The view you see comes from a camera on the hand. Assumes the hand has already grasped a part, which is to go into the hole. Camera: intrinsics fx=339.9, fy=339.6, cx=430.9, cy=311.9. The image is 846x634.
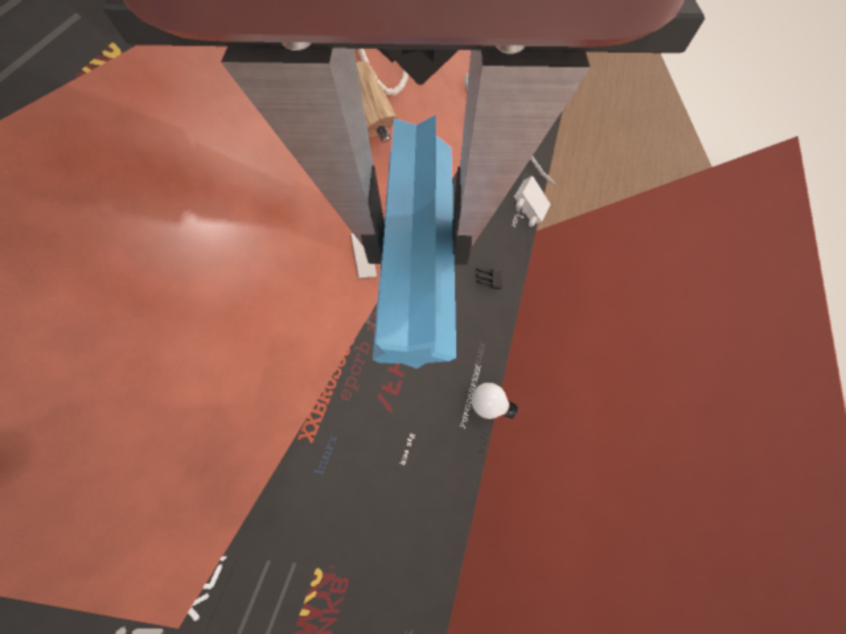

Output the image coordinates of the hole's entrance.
[421, 33]

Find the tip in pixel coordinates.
[419, 139]

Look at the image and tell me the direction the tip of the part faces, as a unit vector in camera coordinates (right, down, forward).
[0.01, -0.91, 0.42]

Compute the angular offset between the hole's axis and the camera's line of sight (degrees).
28 degrees

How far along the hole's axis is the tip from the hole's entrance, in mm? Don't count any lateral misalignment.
68.1 mm

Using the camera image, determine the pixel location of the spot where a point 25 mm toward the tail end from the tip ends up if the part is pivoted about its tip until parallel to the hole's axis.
[415, 186]

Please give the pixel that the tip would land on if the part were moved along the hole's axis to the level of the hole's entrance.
[425, 39]

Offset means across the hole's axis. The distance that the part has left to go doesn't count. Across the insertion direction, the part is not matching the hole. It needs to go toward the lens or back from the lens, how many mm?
Toward the lens, 2.3 mm.

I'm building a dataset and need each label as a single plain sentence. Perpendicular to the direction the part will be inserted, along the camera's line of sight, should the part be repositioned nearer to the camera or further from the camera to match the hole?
It should be repositioned nearer to the camera.

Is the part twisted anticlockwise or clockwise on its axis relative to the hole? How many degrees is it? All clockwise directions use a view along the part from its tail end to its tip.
clockwise, 19 degrees

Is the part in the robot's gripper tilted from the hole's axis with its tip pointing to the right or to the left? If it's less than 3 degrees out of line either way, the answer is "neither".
neither

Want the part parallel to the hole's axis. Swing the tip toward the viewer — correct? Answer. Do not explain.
yes
